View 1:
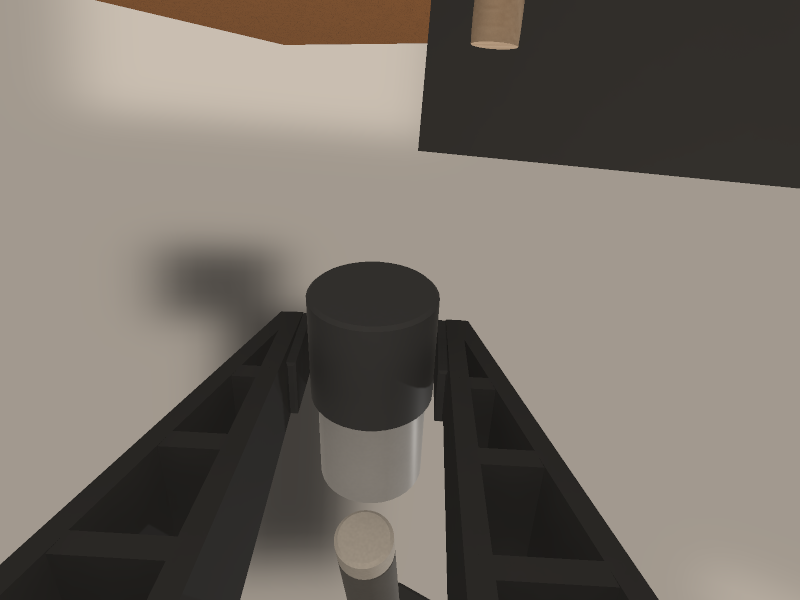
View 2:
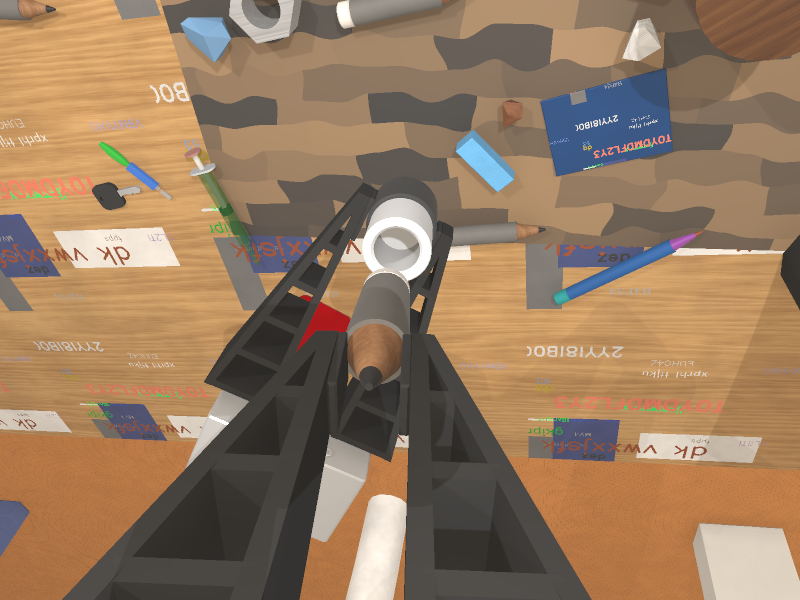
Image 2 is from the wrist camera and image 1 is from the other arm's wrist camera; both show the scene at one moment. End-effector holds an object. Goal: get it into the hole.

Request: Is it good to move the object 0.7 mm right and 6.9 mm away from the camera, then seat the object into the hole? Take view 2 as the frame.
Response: No. That move goes the wrong way. Swing the object's back end 13° away from the camera, pivoting on its leading end. Move the object 0.7 mm right and 6.9 mm toward the camera. Then push it straight in.
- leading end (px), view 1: [363, 536]
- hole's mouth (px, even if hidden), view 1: [371, 464]
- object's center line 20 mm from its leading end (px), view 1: [368, 569]
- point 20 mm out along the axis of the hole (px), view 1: [370, 518]
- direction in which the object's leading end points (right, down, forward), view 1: [-0.03, -0.72, -0.69]
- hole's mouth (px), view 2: [396, 251]
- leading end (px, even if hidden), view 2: [386, 290]
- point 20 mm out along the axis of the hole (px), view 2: [392, 273]
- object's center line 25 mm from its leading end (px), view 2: [383, 309]
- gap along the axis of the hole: 18.6 mm
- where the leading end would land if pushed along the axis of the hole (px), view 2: [391, 268]
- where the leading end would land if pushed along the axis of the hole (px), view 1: [363, 485]
